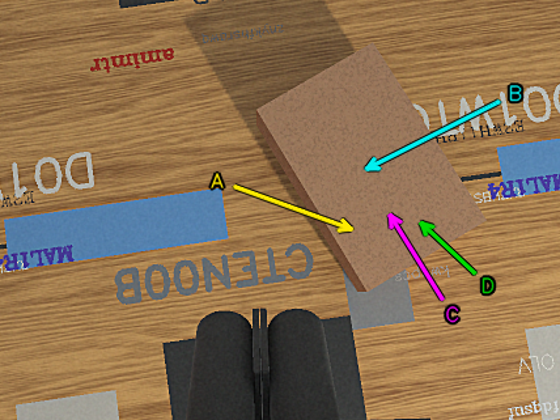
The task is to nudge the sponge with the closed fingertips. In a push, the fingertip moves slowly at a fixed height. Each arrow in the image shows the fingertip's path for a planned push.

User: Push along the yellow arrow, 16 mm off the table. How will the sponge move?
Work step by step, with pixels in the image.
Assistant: The push goes from [235, 186] to [350, 228].
In the image, it goes mostly right.
The center of mass is at [364, 170].
The push's line passes below the center of mass.
Pushing right, below the center of mass, turns it counterclockwise.
Answer: It slides, and turns counterclockwise by about 20° (seen from above).
